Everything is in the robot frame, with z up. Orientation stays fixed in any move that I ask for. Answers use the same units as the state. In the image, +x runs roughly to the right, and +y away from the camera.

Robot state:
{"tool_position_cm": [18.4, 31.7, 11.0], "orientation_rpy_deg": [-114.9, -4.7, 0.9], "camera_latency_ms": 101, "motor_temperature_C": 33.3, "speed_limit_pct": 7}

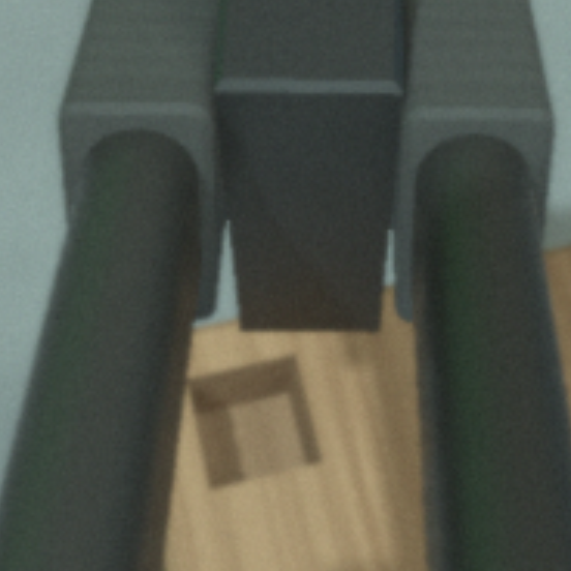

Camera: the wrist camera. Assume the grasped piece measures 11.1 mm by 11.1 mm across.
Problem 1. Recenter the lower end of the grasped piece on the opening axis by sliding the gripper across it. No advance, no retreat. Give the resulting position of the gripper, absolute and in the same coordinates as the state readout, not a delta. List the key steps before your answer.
Now at [18.4, 31.7, 11.0]
Move by [-0.3, 0.1, 0.0]
x: 18.4 - 0.3 = 18.1
y: 31.7 + 0.1 = 31.8
z: 11.0 + 0.0 = 11.0
Answer: [18.1, 31.8, 11.0]
